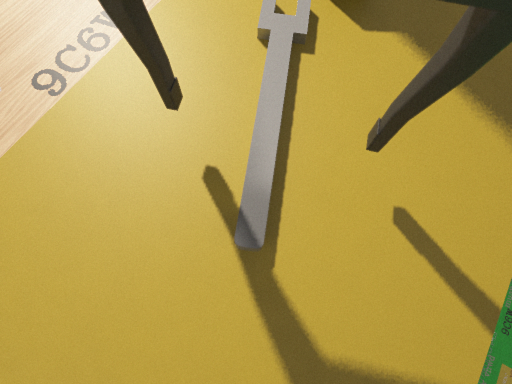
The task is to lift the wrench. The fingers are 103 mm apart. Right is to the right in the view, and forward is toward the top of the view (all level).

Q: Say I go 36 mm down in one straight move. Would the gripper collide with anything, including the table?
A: Yes.
